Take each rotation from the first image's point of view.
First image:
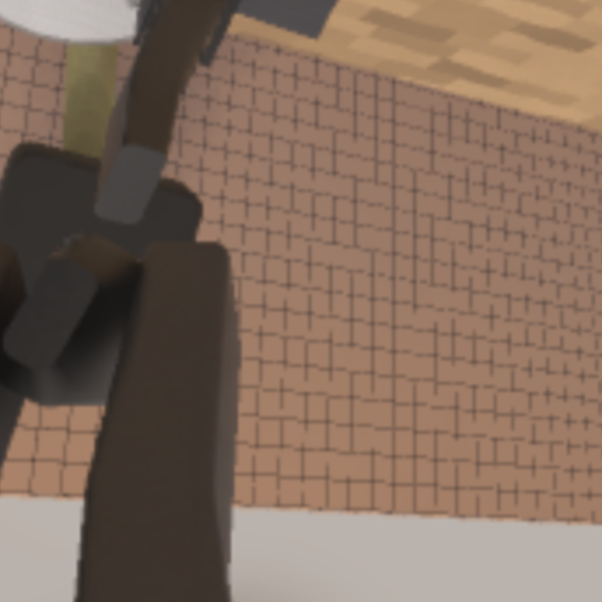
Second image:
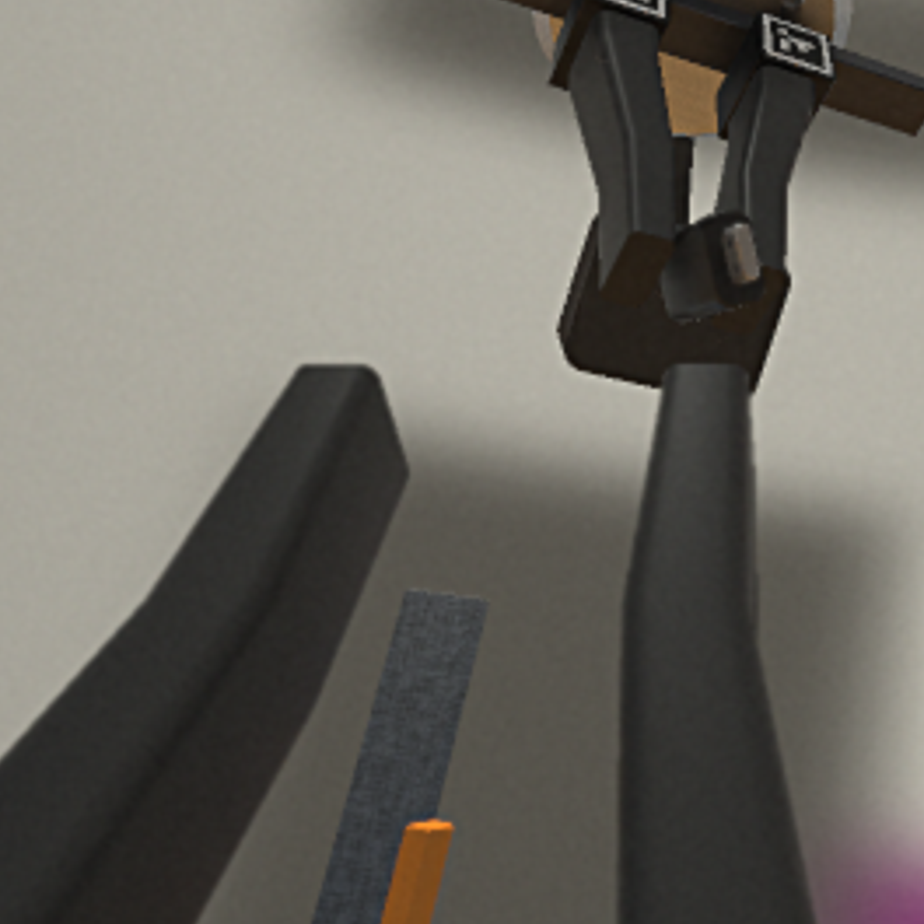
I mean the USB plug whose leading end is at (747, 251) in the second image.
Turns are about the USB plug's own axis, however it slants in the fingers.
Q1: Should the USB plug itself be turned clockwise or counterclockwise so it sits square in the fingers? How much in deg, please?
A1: 27° counterclockwise
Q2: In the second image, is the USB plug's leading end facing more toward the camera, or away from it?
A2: Toward
